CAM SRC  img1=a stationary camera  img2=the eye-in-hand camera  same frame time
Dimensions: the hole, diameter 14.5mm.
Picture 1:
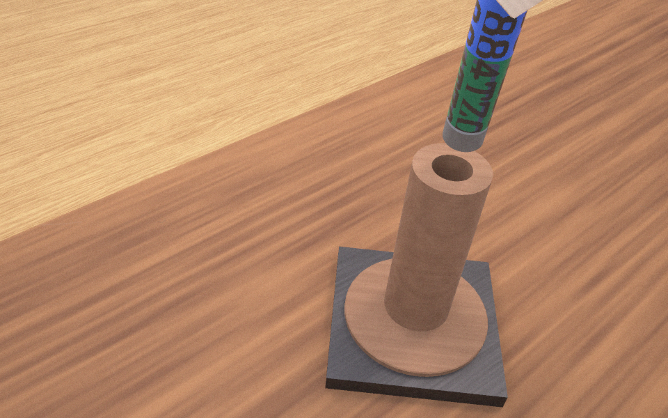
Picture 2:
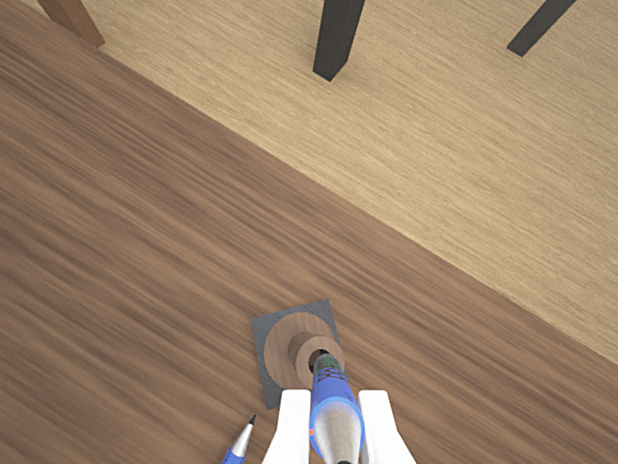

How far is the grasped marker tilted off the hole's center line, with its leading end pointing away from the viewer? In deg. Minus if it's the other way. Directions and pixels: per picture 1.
10
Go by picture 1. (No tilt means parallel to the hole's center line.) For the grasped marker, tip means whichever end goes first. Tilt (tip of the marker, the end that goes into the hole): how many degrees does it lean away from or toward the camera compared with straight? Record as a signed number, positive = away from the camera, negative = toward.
10°
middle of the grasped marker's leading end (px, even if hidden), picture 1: (462, 138)
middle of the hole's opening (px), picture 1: (452, 167)
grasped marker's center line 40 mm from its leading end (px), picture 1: (491, 41)
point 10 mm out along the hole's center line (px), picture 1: (458, 144)
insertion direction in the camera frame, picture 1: [-0.07, 0.73, 0.68]
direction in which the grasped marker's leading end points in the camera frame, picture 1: [-0.04, 0.60, 0.80]
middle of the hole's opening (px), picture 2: (320, 362)
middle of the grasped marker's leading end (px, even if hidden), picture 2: (327, 367)
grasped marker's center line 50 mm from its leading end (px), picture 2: (331, 397)
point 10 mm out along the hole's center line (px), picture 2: (324, 365)
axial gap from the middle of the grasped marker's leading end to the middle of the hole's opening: 12 mm
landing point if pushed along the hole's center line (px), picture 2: (322, 364)
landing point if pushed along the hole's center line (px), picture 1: (455, 166)
